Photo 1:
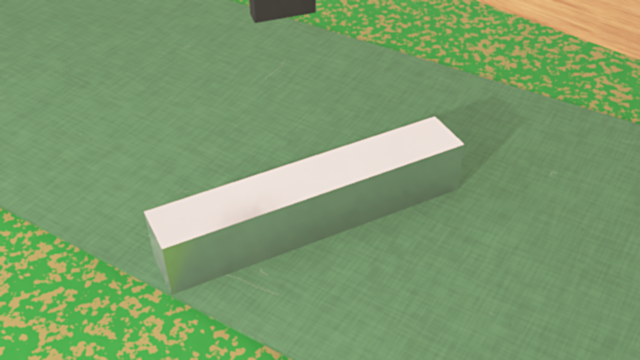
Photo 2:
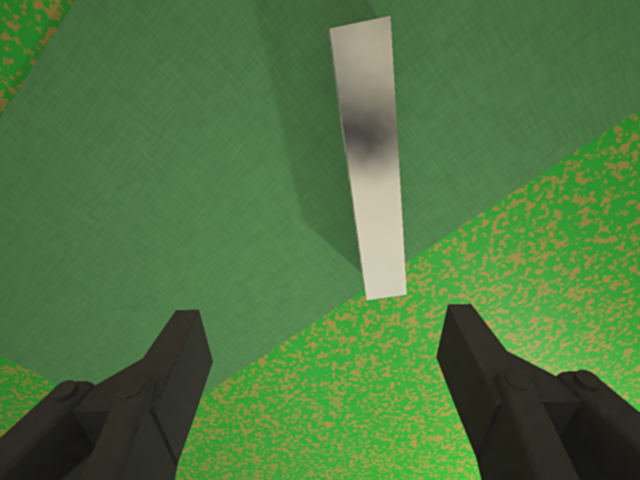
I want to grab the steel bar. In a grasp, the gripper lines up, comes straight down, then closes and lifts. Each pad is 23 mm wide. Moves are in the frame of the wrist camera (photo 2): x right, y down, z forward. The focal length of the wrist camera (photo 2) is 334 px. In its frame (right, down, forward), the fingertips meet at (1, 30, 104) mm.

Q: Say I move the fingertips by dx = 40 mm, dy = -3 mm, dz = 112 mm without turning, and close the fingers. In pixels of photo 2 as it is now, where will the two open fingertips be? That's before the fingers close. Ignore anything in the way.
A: (326, 281) and (440, 279)

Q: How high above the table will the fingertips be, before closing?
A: 21 mm

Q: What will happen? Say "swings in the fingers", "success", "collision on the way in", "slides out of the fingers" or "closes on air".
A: swings in the fingers

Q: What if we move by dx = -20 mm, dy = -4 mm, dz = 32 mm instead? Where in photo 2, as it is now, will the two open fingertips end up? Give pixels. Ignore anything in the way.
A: (183, 305) and (363, 301)

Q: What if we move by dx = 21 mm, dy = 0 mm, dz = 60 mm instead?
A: (291, 301) and (440, 298)
